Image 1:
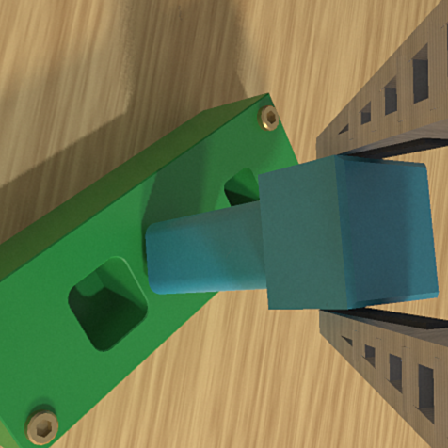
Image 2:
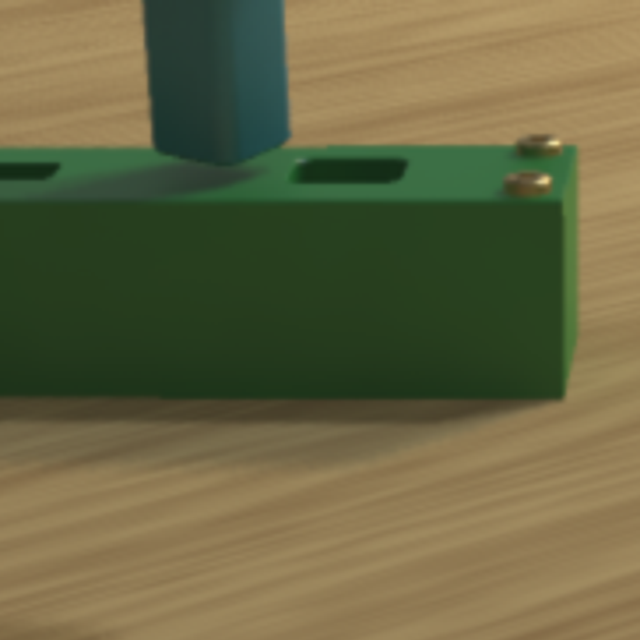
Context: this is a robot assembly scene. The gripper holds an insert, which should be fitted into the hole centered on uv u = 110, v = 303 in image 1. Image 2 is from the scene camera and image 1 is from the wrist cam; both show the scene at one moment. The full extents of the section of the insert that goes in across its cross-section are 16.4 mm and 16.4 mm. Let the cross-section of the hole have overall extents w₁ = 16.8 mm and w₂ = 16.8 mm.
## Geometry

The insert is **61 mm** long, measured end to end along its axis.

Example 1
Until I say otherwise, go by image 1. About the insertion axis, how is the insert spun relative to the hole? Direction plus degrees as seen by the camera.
CW 31°
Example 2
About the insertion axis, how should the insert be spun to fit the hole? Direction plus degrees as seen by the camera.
CCW 31°
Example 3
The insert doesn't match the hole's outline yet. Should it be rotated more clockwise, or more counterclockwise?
It should be rotated more counterclockwise.
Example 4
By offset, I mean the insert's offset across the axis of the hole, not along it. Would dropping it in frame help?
Yes
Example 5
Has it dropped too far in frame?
No
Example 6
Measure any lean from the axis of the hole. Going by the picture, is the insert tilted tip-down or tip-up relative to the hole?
tip-down
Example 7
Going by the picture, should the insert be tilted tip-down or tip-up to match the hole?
tip-up
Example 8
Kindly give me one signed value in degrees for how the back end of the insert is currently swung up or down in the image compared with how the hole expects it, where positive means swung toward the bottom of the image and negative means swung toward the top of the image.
-4°
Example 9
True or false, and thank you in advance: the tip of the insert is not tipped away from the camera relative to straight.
False
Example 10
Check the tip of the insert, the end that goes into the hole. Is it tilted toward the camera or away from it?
Away from it
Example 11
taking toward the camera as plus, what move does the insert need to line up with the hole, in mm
+14.6 mm
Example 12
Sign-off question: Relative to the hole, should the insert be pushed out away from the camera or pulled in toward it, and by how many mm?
In toward the camera, 14.6 mm
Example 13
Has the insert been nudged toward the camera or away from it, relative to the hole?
Away from it
